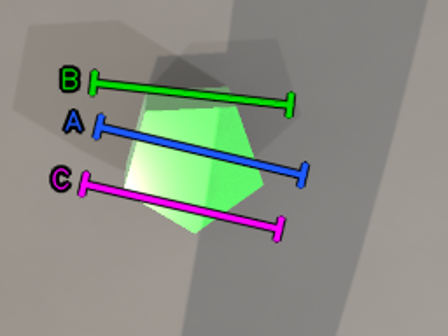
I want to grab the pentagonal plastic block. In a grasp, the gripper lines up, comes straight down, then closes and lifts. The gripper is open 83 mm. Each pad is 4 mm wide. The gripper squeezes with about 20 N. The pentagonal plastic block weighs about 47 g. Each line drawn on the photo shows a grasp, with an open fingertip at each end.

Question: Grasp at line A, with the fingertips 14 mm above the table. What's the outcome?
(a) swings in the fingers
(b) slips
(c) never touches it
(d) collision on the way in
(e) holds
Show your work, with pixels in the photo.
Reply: Open fingertips: [98, 126] and [302, 175]
Way in: clear.
The fingers overlap it by 14 mm from their tips.
Width at the pads: 49 mm
Once gripped, the pads press on it about 10° from head-on.
Weight: about 47 g
Center of mass: [190, 154], 3 mm horizontally from the middle of where it's gripped
The pads can hold that.
Answer: e
